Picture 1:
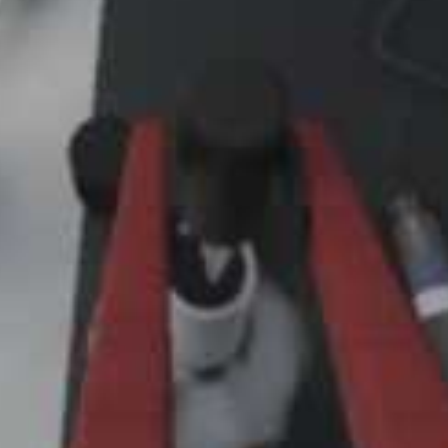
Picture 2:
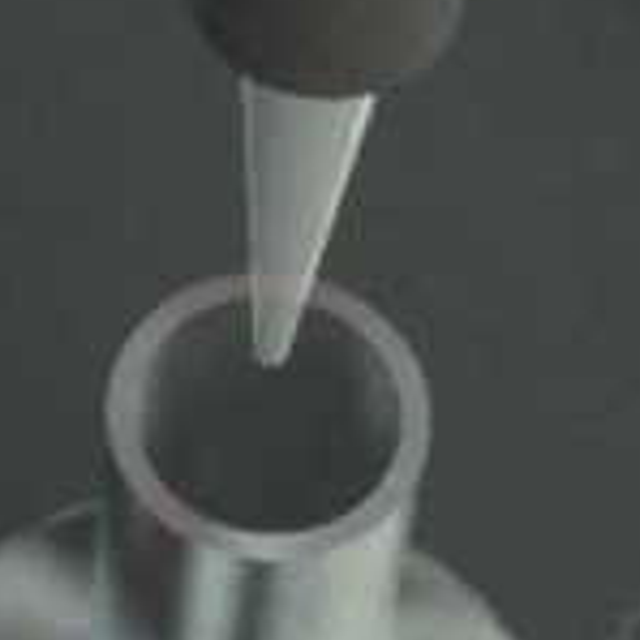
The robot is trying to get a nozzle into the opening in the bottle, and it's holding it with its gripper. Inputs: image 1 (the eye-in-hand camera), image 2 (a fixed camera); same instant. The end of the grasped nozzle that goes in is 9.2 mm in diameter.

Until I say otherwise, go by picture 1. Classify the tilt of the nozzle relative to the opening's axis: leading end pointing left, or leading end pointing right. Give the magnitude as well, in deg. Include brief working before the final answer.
Leading end at (213, 278)
50 mm back along its center line: (224, 188)
If it were straight, that would be at (224, 188)
The difference has a component of 0.9 px left
At about 6.18 px/mm, that's 0.9 / 6.18 = 0.1 mm
Its upper end leans asin(0.1 / 50) = 0° that way
Answer: 0°
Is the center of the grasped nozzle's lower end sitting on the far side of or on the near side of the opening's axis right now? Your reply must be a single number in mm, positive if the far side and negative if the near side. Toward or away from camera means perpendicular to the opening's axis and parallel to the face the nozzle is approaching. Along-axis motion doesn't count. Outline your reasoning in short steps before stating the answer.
Picture 1: leading end at (213, 278), opening at (206, 267)
Picture 2: leading end at (270, 352), opening at (269, 414)
Let g be the gap along the axis, d the offset away from picture 1's camera, and s the offset to the right in picture 1
s ≈ 1.5 mm
In picture 1 it looks -1.8 mm out along the axis: 0.28 g + 0.96 d - 0.01 s = -1.8
In picture 2 it looks 3.8 mm out along the axis: 0.46 g - 0.82 d + 0.34 s = 3.8
Solving: g = 2.5 mm, d = -2.6 mm
Answer: -2.6
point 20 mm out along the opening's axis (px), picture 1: (210, 235)
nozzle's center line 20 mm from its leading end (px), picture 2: (293, 193)
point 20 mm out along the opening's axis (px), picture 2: (290, 259)
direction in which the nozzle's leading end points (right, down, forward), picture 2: [-0.02, 0.45, 0.89]
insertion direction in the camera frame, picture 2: [-0.02, 0.45, 0.89]
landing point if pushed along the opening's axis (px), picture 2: (267, 371)
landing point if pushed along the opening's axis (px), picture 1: (212, 281)
